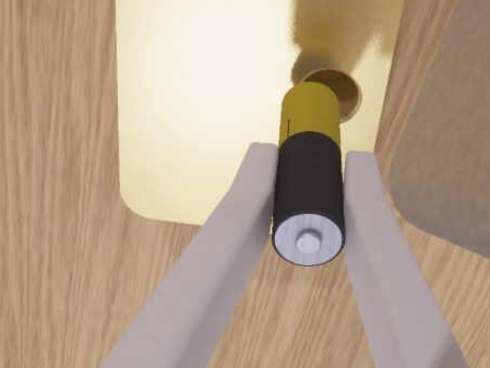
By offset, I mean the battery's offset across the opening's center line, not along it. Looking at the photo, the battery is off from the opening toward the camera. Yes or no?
Yes

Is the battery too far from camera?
No

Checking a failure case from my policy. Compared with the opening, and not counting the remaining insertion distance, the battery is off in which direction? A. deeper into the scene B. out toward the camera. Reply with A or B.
B

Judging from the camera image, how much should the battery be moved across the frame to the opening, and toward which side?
4.5 mm toward the right

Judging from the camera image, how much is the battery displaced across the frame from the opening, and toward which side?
4.5 mm toward the left

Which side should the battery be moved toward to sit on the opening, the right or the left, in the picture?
right

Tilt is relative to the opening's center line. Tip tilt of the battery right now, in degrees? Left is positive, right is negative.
+3°

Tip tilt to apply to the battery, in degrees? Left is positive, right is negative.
-3°
